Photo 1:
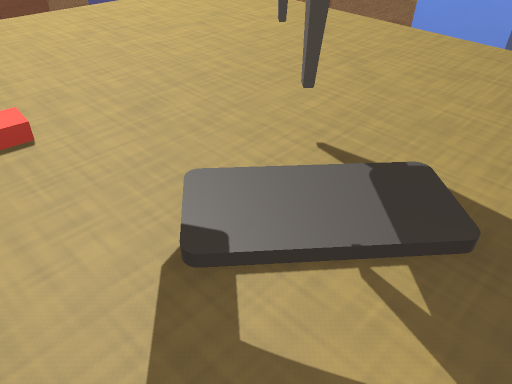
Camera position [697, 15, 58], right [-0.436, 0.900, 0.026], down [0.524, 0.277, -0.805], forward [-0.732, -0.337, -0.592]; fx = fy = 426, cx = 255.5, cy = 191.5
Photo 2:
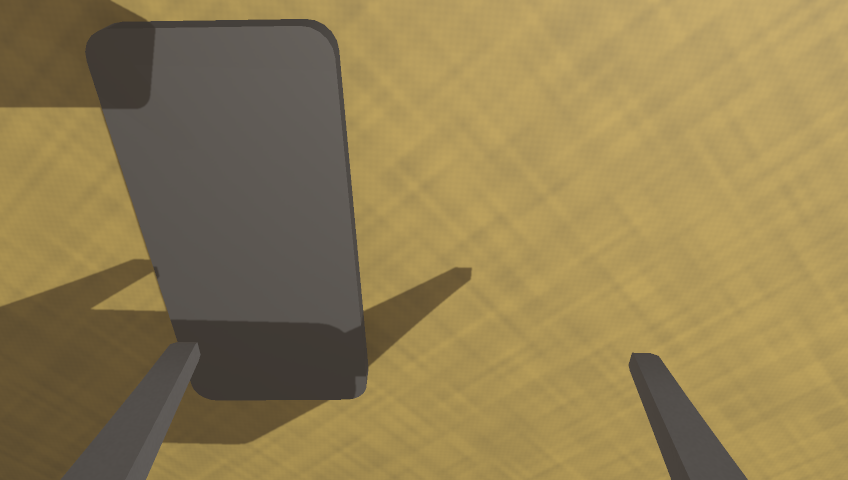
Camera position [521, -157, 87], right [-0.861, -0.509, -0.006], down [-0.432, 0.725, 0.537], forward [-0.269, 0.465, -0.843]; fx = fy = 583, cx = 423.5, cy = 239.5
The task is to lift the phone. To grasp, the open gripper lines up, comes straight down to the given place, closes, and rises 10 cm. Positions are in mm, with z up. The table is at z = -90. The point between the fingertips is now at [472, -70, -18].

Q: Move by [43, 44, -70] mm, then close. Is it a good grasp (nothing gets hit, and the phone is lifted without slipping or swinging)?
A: Yes
